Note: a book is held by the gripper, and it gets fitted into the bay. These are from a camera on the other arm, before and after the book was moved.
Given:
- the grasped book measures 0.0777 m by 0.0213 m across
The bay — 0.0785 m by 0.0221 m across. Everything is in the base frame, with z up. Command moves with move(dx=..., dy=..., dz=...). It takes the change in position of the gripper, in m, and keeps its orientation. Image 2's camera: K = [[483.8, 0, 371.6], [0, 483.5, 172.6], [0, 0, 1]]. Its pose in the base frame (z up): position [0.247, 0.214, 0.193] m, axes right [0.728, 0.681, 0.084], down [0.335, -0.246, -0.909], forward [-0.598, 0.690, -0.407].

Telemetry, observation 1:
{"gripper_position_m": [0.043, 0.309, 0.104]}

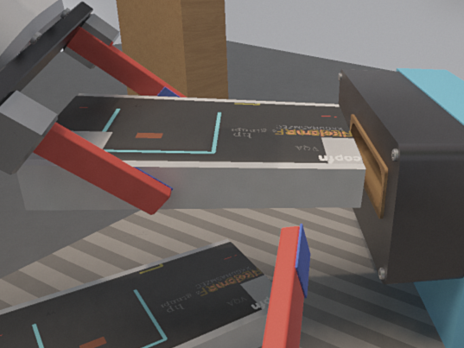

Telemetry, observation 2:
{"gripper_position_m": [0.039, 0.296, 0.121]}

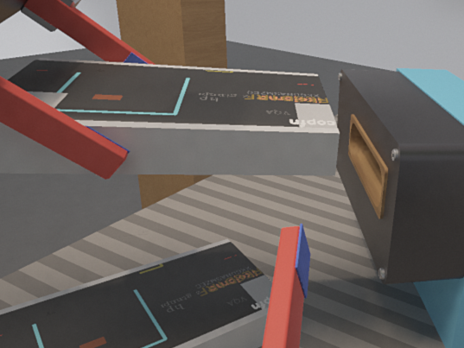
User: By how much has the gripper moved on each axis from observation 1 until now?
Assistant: [-0.004, -0.013, 0.017]
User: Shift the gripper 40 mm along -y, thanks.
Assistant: move(dx=0.000, dy=-0.040, dz=0.000)
